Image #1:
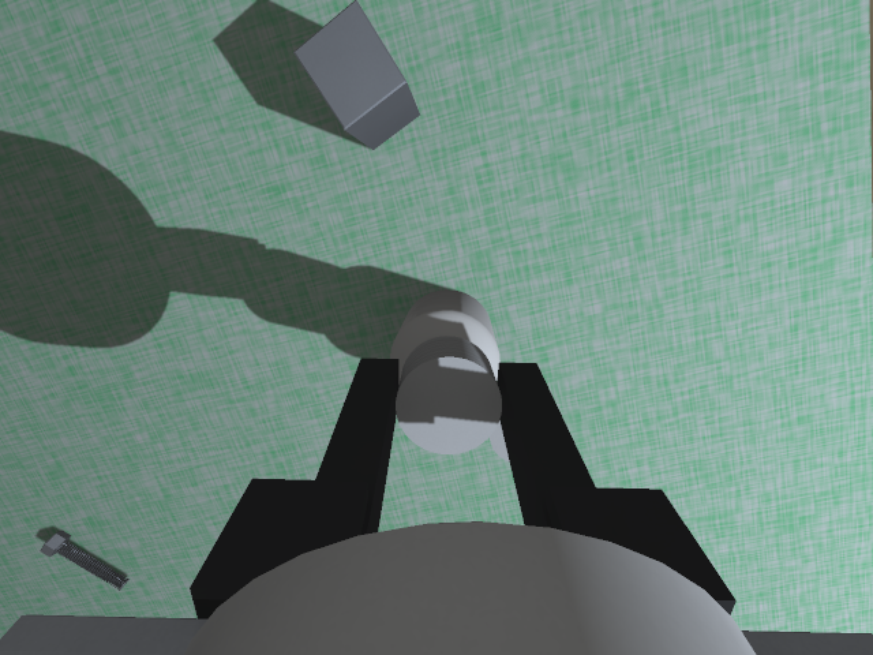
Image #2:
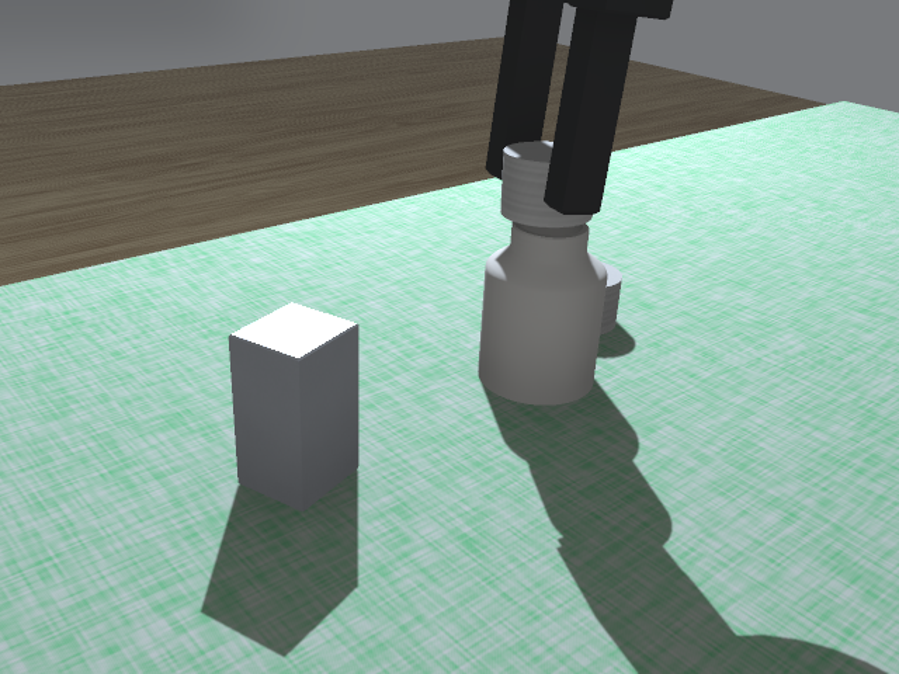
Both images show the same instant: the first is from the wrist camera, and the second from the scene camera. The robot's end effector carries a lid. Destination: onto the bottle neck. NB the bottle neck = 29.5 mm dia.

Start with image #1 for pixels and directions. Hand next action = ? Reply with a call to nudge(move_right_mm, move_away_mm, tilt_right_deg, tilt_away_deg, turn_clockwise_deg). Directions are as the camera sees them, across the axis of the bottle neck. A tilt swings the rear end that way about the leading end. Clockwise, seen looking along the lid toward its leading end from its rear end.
nudge(-1.5, 1.6, -3, 0, 0)

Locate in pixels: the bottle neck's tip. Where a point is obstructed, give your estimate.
(443, 379)

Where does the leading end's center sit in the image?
(447, 379)

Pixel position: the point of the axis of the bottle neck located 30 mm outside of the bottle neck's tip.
(439, 414)

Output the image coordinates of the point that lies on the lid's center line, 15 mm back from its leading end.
(448, 396)

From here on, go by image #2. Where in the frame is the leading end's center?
(546, 214)

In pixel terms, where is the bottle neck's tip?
(550, 224)

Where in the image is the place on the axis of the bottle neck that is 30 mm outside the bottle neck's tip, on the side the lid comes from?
(558, 147)

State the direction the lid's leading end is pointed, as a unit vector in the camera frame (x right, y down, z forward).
[-0.03, 0.91, 0.41]

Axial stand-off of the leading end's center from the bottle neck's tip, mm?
3.7 mm

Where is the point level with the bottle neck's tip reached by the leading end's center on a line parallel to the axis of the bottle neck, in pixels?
(545, 223)

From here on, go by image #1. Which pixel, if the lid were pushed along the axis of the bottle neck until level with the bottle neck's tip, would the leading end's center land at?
(447, 376)

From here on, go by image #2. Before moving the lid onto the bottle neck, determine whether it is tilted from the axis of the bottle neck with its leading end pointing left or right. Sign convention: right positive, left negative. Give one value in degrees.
1
